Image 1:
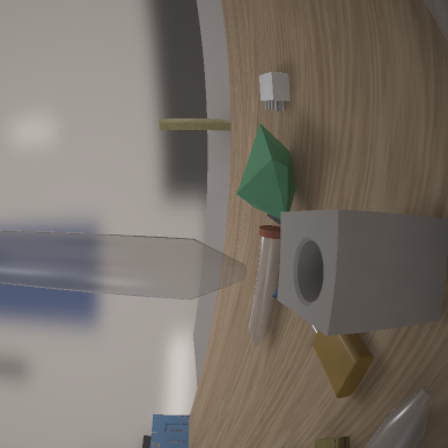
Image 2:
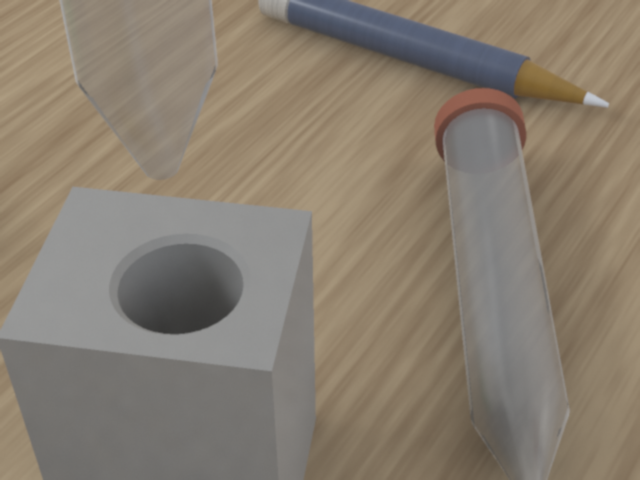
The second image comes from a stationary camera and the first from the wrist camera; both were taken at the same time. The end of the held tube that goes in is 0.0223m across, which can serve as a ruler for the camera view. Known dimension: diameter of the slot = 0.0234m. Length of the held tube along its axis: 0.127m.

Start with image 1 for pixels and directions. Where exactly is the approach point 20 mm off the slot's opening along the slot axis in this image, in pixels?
(262, 272)
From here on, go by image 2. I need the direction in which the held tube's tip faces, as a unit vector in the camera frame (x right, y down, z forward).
[0.02, 0.77, 0.64]
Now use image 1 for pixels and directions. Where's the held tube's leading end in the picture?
(244, 272)
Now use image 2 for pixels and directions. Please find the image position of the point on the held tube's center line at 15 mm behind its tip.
(150, 94)
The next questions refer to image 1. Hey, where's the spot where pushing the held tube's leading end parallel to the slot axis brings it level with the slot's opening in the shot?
(306, 271)
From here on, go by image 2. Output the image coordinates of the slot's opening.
(179, 282)
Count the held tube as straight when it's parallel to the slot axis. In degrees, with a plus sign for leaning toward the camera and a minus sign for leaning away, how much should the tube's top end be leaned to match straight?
+4°
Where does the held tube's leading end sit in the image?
(161, 169)
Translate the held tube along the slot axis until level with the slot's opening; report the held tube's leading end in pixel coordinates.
(177, 282)
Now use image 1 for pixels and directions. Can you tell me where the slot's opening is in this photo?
(307, 271)
